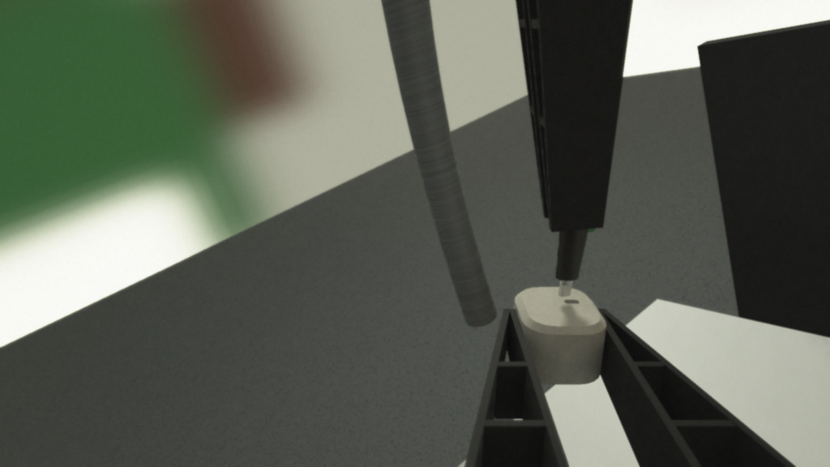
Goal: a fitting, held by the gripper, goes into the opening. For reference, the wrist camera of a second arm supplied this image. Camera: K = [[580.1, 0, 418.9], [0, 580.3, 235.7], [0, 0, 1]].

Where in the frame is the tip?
(564, 295)

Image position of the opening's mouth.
(571, 301)

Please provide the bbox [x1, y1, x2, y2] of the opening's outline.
[564, 299, 579, 303]

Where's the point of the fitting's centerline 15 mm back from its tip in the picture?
(571, 243)

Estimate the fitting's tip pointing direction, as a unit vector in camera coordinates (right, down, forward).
[-0.05, 0.93, 0.35]

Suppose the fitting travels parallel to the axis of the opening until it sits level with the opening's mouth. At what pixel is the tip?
(563, 301)

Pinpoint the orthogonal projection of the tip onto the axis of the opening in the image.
(572, 295)

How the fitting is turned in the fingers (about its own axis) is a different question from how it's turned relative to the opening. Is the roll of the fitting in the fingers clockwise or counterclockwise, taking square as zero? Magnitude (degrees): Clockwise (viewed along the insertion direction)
Unclear from this view: probably between 8.0° counterclockwise and 44.0° counterclockwise. A closer look or another angle would help.

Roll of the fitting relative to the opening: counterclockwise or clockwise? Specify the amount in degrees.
Can't tell exactly from this view: somewhere between 14.0° counterclockwise and 50.0° counterclockwise. I'd look again from closer, or from another side.

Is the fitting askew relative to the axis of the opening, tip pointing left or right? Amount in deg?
Left, 2.9°

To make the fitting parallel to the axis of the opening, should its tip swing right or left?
Right

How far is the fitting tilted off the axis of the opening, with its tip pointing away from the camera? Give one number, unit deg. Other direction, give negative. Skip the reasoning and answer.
0.5

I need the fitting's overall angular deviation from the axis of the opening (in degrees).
2.9°
